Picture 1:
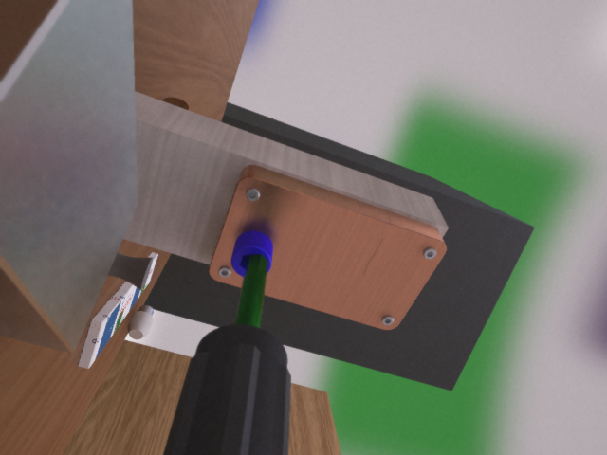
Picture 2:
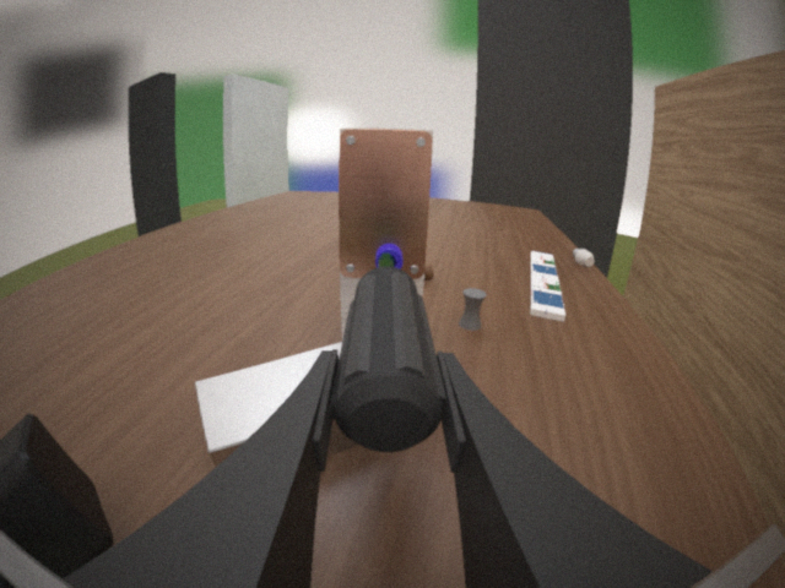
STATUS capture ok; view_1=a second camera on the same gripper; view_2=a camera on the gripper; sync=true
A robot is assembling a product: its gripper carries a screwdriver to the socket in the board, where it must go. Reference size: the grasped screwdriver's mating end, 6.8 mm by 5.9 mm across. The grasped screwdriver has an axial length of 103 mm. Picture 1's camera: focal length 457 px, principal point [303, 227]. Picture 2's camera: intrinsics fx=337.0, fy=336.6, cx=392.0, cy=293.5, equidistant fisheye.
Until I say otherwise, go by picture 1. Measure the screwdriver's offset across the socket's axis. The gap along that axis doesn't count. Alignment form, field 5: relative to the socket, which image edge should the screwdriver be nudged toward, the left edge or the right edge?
Left edge
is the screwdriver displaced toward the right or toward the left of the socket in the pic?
toward the right
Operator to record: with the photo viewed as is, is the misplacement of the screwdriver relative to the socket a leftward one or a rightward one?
Rightward
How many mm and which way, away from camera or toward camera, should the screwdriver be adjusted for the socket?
1.2 mm away from the camera.
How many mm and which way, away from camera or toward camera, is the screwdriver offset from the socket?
1.2 mm toward the camera.
